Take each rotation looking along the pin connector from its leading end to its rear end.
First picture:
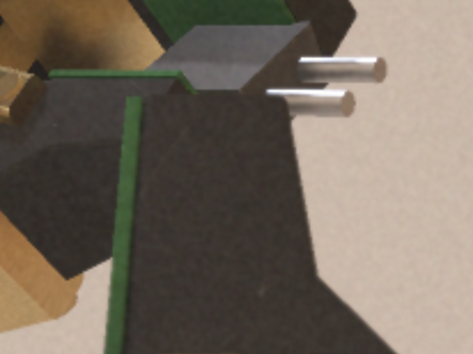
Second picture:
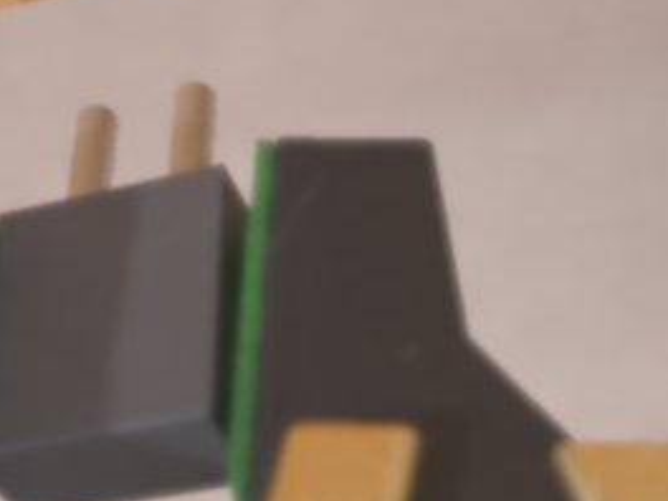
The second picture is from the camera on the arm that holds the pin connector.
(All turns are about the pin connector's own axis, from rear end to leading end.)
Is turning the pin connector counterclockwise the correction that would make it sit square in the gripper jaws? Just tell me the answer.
Yes

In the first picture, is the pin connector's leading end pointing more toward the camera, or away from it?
Toward
